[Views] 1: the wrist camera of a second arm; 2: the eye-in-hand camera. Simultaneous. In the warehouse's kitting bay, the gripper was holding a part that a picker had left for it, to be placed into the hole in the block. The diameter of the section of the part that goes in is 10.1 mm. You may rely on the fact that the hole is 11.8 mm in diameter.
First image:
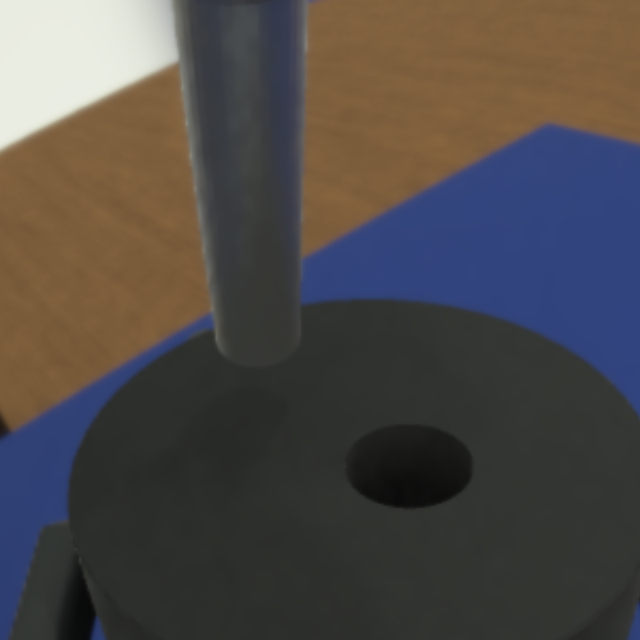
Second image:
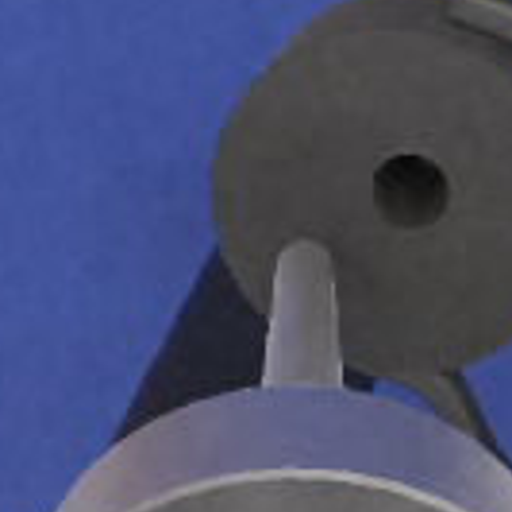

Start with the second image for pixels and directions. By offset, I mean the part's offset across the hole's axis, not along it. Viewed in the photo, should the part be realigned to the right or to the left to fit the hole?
Right

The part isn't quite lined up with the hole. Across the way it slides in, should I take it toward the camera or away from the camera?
toward

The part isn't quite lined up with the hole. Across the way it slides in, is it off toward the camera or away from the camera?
away

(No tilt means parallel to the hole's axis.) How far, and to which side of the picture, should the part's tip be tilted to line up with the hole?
11° to the right

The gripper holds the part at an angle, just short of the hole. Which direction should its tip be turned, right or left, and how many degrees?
Right, 11 degrees
